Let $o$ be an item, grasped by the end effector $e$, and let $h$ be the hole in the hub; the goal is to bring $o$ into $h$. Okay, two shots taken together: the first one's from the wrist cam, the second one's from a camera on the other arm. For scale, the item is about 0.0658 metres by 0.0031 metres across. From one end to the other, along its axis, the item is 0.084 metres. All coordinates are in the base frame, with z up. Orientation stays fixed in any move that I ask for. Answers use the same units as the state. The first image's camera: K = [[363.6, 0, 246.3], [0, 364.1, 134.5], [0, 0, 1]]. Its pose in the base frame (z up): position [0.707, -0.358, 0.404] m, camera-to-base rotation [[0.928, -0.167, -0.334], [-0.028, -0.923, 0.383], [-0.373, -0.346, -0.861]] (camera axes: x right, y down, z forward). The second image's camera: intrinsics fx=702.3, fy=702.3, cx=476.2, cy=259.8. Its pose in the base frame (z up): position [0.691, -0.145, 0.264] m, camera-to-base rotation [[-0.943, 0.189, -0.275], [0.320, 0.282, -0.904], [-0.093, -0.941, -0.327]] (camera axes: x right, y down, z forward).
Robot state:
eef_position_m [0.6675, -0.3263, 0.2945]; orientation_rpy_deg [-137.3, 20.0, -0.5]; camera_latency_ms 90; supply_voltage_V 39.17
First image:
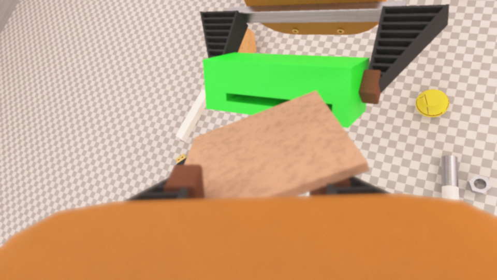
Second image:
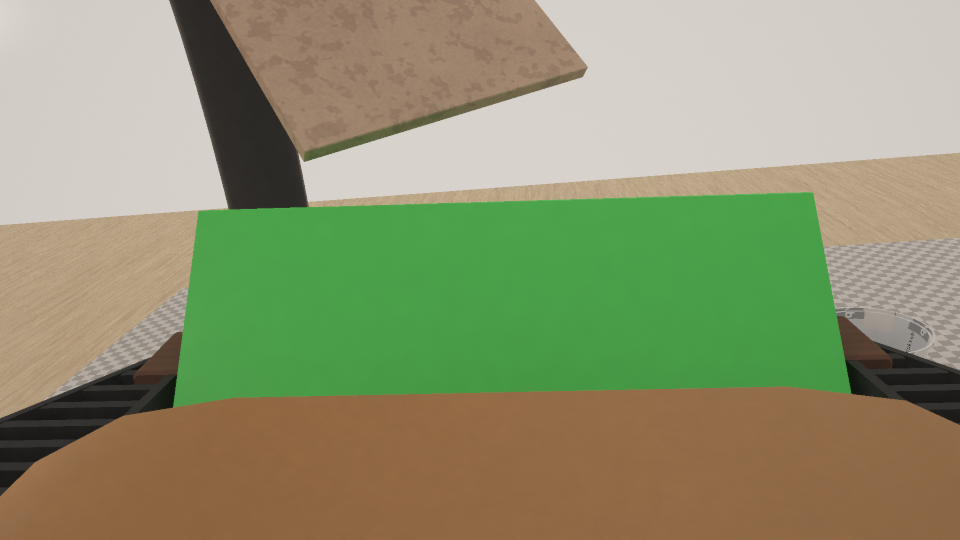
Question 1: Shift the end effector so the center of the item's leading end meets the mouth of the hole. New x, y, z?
[0.6717, -0.3079, 0.2711]
